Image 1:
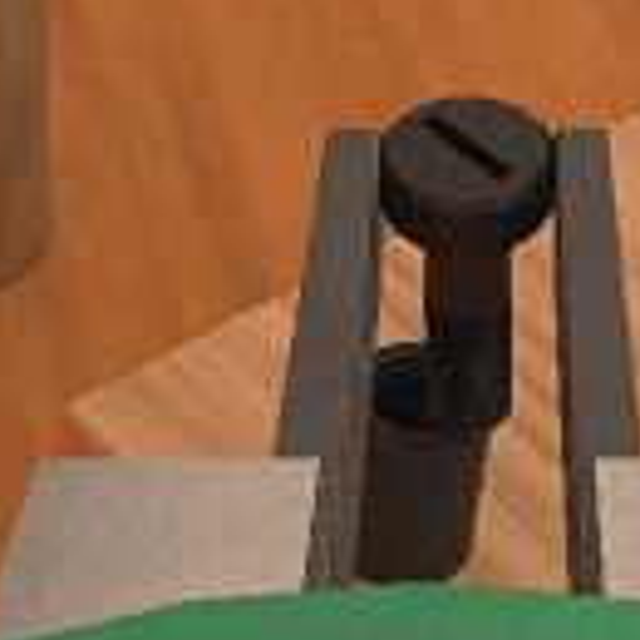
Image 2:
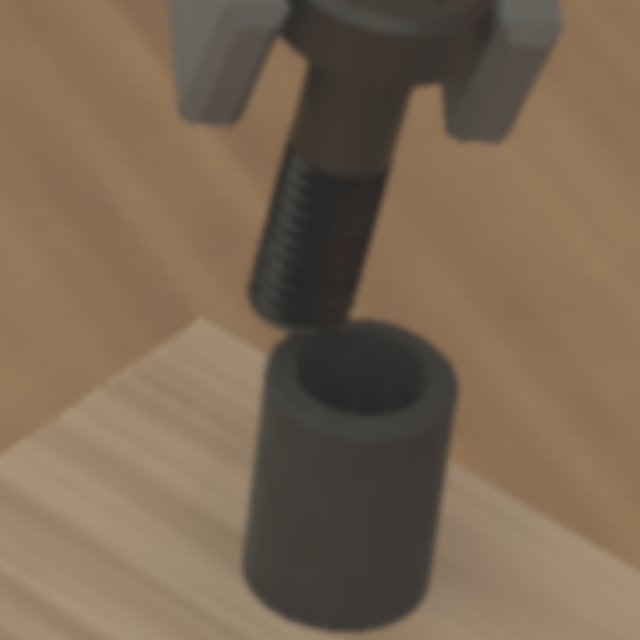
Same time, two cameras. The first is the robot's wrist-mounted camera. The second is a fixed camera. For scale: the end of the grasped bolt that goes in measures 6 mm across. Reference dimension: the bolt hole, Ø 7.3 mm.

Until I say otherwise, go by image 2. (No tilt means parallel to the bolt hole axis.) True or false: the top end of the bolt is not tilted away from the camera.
False
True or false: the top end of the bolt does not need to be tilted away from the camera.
True
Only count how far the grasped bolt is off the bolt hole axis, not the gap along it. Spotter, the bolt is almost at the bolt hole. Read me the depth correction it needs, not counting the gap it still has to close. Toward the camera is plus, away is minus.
+2 mm
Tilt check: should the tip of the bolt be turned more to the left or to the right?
right
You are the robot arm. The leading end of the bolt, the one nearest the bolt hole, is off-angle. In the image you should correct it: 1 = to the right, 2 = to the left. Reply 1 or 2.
1
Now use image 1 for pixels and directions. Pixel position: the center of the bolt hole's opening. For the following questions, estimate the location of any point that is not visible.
(419, 392)
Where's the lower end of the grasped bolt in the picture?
(469, 406)
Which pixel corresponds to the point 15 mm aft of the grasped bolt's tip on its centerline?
(467, 241)
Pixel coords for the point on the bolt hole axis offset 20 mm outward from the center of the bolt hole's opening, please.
(449, 174)
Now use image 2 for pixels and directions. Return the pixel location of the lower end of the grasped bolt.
(298, 305)
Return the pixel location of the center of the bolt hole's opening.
(362, 373)
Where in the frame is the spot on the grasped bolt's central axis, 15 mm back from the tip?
(357, 84)
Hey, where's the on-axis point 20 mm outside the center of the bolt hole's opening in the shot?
(401, 78)
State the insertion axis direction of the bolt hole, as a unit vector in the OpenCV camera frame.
[-0.01, 0.75, 0.66]
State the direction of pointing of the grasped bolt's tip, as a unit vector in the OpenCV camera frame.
[-0.12, 0.75, 0.64]
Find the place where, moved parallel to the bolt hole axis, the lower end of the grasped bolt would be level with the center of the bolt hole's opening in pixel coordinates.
(294, 338)
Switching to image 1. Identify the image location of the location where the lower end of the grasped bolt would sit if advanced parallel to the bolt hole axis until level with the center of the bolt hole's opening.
(465, 430)
